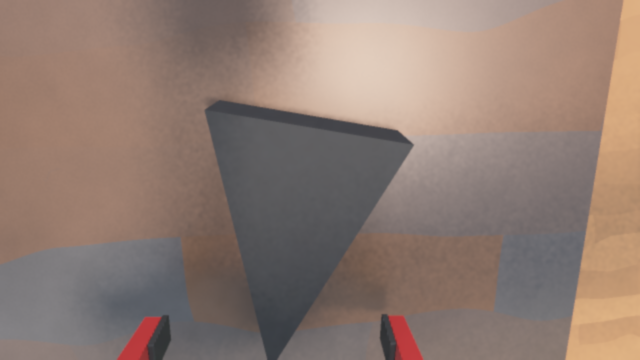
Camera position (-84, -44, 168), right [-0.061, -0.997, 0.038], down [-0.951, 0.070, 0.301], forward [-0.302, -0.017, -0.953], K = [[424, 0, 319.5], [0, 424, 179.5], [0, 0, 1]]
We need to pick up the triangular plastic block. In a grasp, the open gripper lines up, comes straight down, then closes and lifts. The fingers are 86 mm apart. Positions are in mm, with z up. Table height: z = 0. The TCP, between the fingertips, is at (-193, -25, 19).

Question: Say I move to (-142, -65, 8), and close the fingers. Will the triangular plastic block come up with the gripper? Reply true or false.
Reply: false

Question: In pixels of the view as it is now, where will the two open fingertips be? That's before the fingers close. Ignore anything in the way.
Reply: (257, 193) and (470, 195)

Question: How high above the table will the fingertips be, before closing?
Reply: 8 mm

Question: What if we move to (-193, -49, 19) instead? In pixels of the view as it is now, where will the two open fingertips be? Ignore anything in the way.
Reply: (230, 322) and (438, 321)

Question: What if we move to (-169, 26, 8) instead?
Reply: (42, 270) and (252, 270)
